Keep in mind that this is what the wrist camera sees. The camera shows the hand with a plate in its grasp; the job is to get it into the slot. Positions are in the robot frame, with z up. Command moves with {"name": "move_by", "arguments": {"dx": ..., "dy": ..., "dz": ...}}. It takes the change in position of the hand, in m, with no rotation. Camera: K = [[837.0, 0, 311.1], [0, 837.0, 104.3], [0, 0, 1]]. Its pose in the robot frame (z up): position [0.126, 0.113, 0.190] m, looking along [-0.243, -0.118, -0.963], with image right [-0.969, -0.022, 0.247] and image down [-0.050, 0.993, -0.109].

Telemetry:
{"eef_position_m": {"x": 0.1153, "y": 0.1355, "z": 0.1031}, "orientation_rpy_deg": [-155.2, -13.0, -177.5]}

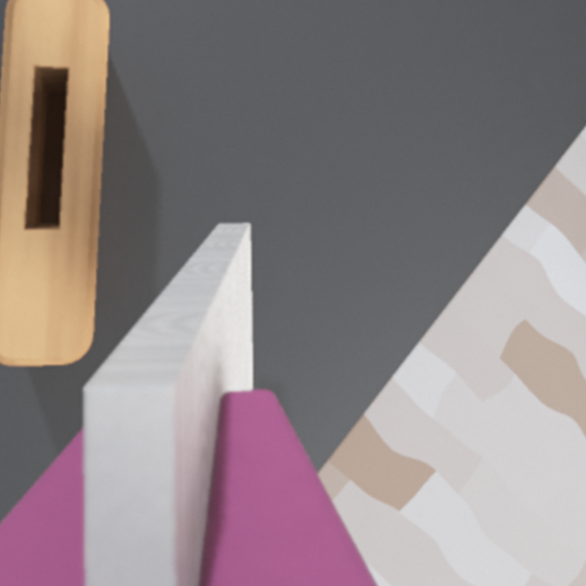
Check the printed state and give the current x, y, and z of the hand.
{"x": 0.1153, "y": 0.1355, "z": 0.1031}

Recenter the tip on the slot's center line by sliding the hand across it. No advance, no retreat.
{"name": "move_by", "arguments": {"dx": 0.0329, "dy": -0.0261, "dz": 0.0000}}

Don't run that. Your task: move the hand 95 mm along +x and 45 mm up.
{"name": "move_by", "arguments": {"dx": 0.0950, "dy": 0.0000, "dz": 0.0450}}
